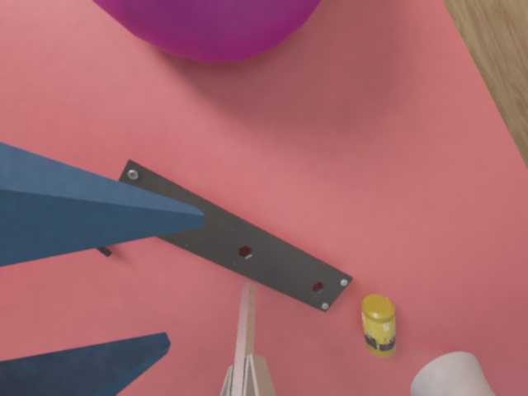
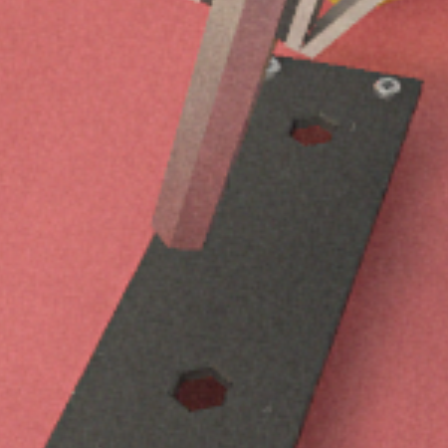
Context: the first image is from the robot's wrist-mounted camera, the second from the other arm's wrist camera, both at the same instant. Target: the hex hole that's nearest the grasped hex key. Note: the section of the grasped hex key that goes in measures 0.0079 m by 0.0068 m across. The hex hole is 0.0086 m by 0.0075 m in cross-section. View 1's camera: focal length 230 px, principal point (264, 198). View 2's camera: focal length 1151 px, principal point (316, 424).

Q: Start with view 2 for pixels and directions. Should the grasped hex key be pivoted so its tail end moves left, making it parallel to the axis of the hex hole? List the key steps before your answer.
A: Tip at (181, 230)
30 mm back along its center line: (240, 37)
If it were straight, that would be at (153, 15)
The difference has a component of 83.6 px right
At about 9.76 px/mm, that's 83.6 / 9.76 = 8.6 mm
Its tail end leans asin(8.6 / 30) = 17° that way, so its tip points left
Answer: Yes

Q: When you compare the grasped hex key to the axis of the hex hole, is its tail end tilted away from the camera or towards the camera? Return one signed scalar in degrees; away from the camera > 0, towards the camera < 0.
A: -6
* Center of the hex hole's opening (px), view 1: (245, 252)
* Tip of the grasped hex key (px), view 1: (249, 285)
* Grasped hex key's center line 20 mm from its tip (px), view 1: (246, 327)
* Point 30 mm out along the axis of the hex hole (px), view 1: (249, 284)
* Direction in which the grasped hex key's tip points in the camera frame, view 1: [0.01, -0.56, 0.83]
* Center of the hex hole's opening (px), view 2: (200, 386)
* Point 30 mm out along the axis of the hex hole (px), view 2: (181, 235)
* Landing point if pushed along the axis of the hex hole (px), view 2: (200, 386)
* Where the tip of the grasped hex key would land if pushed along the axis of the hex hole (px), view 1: (245, 252)

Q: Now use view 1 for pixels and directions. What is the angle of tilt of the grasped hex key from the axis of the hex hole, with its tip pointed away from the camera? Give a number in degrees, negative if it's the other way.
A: -15

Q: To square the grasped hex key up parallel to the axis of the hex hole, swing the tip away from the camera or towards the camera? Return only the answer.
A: Away
